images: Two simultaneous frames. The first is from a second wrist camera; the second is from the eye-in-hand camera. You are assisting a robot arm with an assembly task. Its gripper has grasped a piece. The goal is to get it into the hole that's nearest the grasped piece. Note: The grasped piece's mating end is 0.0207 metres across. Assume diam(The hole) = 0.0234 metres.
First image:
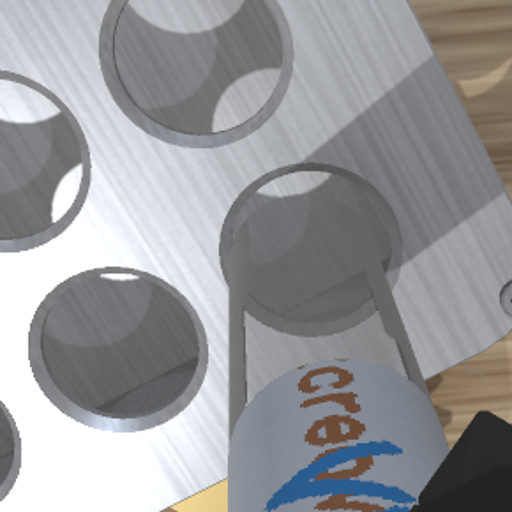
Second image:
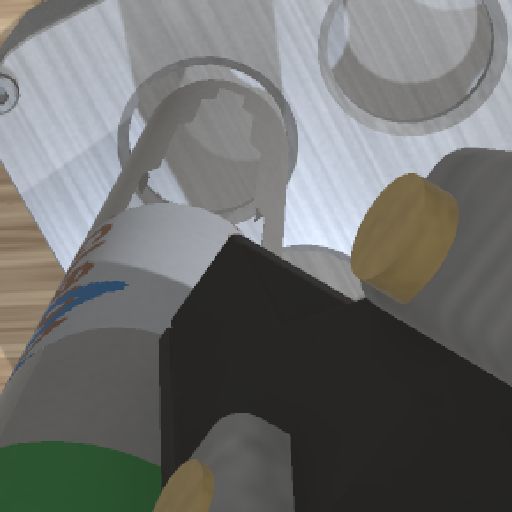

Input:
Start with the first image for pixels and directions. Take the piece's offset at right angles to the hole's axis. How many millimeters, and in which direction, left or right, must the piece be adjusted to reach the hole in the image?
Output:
1.1 mm, right

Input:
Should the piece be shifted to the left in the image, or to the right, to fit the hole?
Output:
It should be shifted to the right.

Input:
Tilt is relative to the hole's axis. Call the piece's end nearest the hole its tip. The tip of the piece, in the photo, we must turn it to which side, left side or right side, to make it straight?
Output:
right

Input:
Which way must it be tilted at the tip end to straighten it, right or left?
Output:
right

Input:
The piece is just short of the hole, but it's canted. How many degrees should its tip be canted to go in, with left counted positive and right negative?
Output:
-6°

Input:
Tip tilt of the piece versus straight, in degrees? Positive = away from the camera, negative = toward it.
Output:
-2°
